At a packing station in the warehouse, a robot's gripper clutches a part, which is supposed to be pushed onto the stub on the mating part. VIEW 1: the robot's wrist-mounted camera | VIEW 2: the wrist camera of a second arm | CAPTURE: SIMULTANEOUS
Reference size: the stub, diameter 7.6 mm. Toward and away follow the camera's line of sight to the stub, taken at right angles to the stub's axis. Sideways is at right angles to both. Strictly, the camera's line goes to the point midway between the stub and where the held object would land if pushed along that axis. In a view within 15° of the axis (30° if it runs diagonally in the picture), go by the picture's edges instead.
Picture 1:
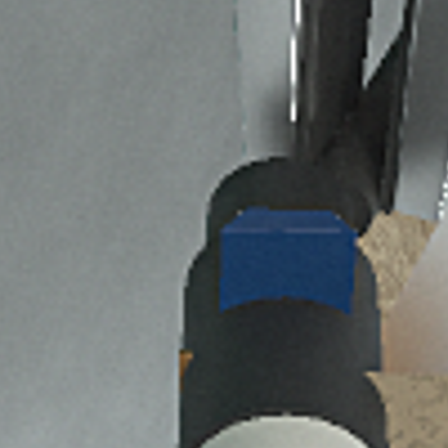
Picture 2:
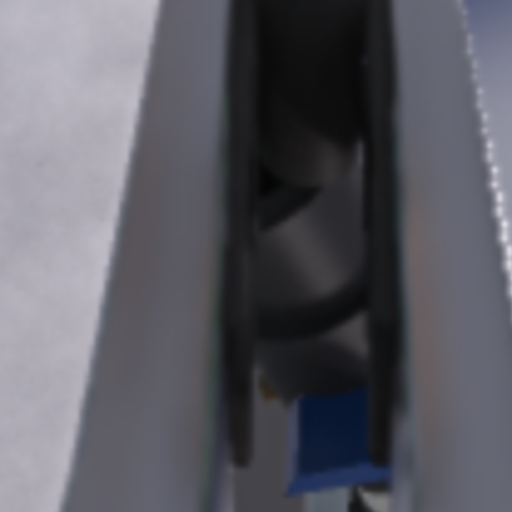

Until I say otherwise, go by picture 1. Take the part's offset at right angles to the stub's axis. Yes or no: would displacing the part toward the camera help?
Yes
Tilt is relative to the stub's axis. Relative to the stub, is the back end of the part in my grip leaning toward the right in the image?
Yes
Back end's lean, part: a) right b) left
a
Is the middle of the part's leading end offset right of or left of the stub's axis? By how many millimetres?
Left, 4 mm
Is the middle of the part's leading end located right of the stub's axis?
No
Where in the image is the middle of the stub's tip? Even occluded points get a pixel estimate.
[334, 208]
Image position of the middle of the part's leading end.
[280, 217]
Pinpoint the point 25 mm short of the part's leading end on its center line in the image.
[282, 396]
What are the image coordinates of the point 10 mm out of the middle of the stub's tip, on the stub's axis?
[297, 270]
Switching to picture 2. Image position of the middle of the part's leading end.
[251, 162]
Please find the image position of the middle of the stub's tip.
[310, 147]
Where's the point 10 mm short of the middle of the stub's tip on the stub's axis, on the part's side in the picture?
[310, 228]
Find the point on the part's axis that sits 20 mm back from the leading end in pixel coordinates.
[344, 308]
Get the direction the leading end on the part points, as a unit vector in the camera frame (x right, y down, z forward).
[-0.37, -0.64, -0.67]
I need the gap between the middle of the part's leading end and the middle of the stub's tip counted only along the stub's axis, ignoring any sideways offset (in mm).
3 mm
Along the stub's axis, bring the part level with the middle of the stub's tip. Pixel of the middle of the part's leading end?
[250, 140]
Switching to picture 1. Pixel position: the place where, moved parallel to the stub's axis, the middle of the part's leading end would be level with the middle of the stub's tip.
[290, 201]
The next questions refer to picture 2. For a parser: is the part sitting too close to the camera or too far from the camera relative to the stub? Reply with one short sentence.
It is too far from the camera.
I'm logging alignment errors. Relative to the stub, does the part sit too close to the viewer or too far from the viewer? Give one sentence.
It sits too far from the viewer.
